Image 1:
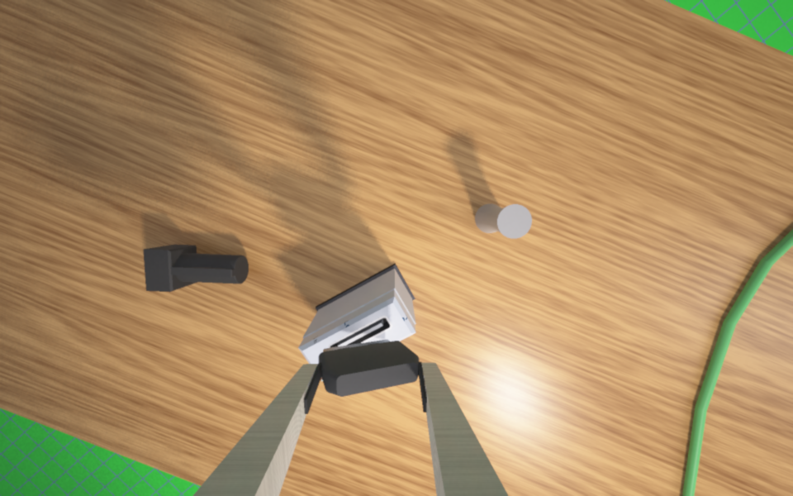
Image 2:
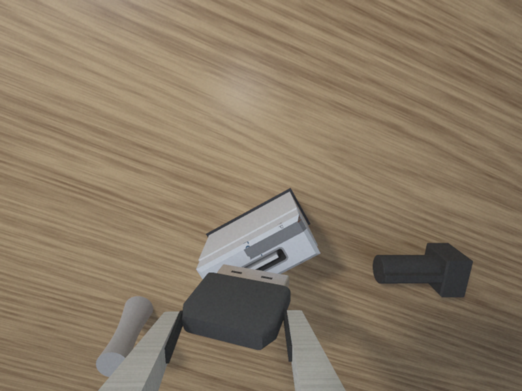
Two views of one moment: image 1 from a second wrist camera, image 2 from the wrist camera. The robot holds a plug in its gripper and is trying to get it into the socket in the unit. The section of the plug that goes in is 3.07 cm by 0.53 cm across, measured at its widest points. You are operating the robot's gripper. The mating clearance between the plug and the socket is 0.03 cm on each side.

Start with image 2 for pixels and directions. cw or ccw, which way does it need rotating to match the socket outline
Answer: ccw

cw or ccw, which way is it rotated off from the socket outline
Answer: cw

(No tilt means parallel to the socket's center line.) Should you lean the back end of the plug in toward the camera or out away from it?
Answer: toward

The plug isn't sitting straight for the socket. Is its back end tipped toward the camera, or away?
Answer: Away

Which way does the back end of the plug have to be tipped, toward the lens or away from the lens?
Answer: Toward the lens

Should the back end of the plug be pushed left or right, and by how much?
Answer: Right, 19°

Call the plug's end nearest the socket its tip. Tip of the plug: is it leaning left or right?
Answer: Right.

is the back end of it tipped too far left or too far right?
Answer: left

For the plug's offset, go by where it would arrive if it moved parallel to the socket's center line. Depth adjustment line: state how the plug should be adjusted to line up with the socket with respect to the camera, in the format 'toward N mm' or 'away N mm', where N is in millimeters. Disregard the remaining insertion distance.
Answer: away 1.6 mm

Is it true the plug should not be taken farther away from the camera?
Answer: No

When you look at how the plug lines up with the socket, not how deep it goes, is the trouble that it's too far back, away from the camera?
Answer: No
